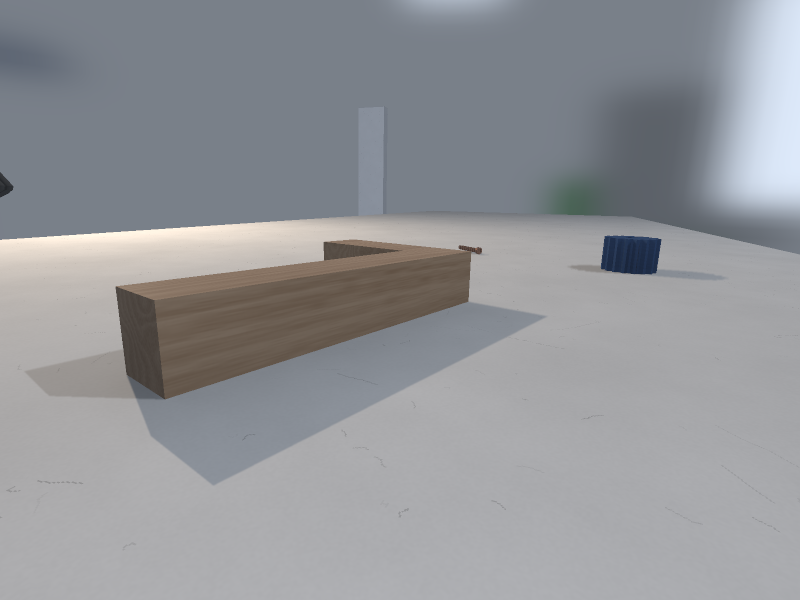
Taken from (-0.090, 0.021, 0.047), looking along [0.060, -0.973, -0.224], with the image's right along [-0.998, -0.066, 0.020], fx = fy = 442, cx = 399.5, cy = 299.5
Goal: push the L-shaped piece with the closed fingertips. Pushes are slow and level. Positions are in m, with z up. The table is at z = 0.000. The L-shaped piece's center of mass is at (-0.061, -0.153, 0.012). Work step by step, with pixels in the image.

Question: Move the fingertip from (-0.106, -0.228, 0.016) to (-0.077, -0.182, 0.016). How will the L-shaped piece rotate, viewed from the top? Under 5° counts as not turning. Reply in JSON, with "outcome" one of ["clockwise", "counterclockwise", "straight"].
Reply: Center of mass: (356, 286)
Path: (456, 255) to (401, 266)
Looking along the push, its line passes 0.001 m right of the center of mass.
That leaves almost no lever to turn it.
Answer: {"outcome": "straight"}
